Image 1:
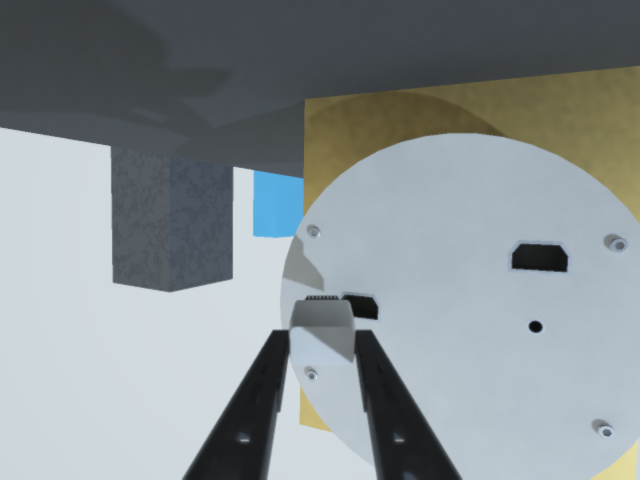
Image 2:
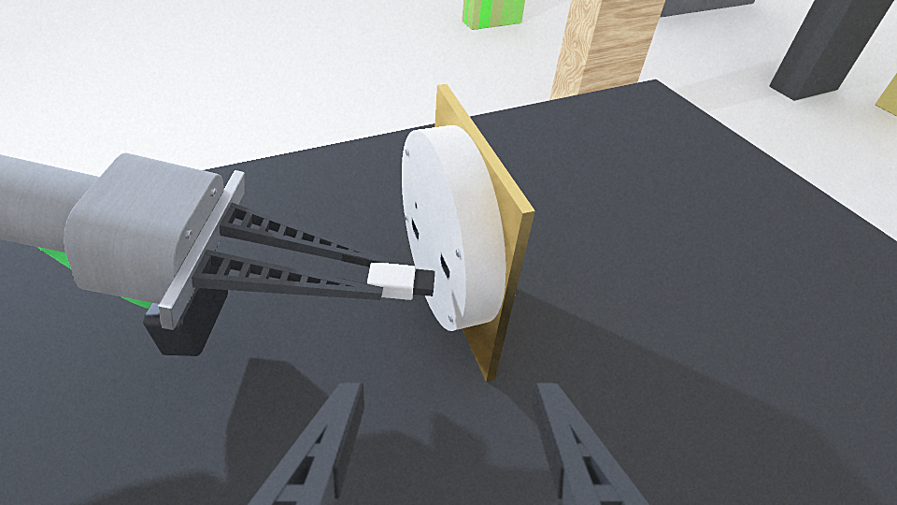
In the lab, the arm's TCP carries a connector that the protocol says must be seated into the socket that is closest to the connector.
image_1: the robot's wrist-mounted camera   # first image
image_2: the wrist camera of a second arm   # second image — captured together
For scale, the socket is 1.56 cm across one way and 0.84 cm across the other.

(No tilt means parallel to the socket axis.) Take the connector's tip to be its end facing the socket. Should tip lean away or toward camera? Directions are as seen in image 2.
away
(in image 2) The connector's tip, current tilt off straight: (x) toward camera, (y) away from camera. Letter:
x
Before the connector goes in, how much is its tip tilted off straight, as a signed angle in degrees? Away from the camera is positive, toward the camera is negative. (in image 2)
-13°
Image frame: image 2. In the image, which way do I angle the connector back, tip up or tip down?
Tip up
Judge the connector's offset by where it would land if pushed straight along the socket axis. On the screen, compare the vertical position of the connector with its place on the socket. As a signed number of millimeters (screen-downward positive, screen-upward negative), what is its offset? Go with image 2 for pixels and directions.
+8.7 mm
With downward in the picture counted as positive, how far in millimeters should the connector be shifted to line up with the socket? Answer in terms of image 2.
-8.7 mm
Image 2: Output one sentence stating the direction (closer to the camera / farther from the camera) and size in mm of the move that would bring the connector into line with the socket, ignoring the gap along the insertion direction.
Move it 5.8 mm farther from the camera.
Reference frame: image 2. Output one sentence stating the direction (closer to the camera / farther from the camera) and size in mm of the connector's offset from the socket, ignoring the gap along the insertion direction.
The connector is 5.8 mm closer to the camera.
